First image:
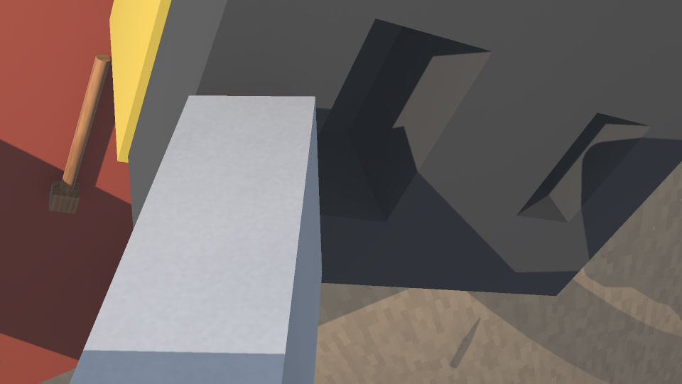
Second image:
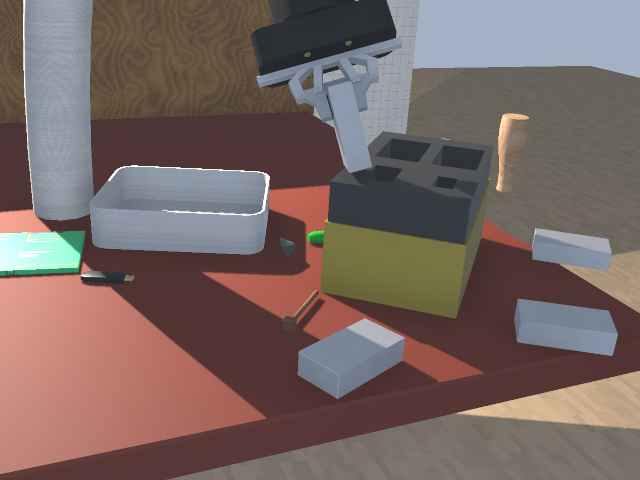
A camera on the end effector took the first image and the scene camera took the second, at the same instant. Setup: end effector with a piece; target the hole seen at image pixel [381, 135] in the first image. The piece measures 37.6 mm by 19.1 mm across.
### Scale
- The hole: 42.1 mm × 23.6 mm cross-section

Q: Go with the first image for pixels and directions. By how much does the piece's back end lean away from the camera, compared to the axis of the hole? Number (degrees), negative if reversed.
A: -11

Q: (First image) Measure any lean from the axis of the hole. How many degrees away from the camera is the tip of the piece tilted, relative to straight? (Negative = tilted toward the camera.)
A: 11°

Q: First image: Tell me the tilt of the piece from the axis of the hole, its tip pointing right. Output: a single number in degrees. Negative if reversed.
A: 15

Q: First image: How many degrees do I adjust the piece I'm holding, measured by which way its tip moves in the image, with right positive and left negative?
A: -15°

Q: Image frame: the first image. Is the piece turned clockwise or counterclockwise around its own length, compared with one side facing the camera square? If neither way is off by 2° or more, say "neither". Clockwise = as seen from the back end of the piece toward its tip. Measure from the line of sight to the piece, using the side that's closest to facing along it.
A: counterclockwise

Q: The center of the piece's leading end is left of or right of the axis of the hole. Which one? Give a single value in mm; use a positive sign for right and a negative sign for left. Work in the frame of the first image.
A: -22.9

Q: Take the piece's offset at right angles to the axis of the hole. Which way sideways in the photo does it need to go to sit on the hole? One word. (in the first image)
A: right

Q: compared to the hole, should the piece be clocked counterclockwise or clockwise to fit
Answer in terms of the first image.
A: clockwise
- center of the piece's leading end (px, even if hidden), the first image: (263, 190)
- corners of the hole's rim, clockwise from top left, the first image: (375, 18), (492, 51), (385, 222), (281, 210)
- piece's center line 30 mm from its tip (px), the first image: (235, 330)
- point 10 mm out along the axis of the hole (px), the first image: (399, 171)
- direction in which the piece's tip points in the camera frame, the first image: [0.03, -0.63, 0.78]
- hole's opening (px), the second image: (384, 173)
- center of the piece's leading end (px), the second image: (357, 166)
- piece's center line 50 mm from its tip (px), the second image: (342, 107)
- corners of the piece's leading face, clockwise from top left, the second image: (344, 164), (364, 159), (371, 167), (350, 173)
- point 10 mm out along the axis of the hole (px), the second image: (385, 162)
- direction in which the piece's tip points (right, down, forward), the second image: [0.26, 0.92, 0.30]
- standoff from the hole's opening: 6.5 mm
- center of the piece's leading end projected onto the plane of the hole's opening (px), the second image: (357, 173)
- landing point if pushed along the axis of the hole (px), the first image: (256, 165)

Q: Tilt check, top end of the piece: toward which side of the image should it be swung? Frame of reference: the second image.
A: Right
